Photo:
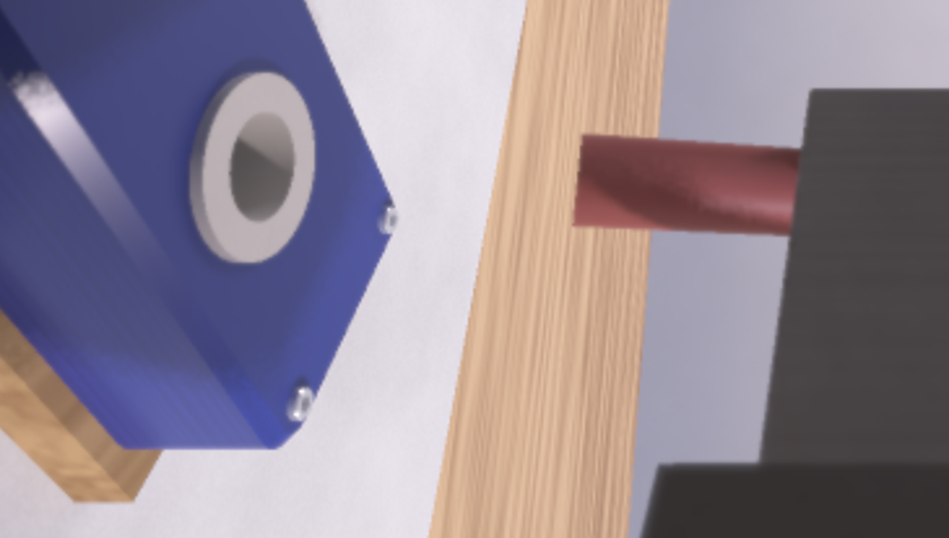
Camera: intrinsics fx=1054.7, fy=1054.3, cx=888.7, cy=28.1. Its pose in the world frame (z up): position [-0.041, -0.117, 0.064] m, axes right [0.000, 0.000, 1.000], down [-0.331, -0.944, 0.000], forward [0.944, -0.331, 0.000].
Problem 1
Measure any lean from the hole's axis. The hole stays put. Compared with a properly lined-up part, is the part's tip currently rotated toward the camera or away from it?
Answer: The tip is rotated 16° toward the camera.
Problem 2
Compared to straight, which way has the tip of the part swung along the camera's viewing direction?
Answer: Toward the camera
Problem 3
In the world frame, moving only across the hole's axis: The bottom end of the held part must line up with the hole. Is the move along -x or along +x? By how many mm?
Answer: 3.1 mm -x
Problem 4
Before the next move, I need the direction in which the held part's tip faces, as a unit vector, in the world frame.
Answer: [-0.22, 0.18, -0.96]
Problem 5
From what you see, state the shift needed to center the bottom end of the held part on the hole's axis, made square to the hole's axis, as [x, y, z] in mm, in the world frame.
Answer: [-3.1, 3.4, 0.0]
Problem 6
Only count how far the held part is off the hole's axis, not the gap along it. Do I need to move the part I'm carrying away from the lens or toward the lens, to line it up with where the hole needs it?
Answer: I need to move it toward the lens.
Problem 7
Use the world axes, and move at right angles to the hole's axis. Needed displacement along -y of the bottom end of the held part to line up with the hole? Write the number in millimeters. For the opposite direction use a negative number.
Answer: -3.4
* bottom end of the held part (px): [577, 179]
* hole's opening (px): [263, 166]
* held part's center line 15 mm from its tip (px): [698, 186]
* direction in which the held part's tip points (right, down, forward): [-0.96, -0.10, -0.27]
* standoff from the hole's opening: 36.8 mm
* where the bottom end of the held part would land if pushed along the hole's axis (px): [282, 179]
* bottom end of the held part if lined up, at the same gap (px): [567, 166]
